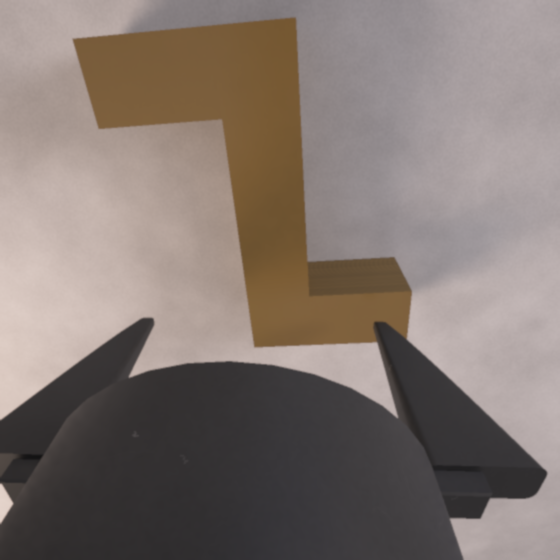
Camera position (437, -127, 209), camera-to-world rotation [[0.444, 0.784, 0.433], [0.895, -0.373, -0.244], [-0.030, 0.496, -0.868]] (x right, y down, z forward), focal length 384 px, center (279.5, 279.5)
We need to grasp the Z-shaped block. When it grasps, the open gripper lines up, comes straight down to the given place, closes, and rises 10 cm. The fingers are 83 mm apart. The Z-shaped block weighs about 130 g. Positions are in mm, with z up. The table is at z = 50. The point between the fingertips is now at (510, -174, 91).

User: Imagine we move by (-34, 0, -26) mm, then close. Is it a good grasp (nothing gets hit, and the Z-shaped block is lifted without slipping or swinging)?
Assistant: Yes.

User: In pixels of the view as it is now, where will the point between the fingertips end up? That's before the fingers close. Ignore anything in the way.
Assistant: (226, 222)

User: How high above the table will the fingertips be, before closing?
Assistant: 15 mm
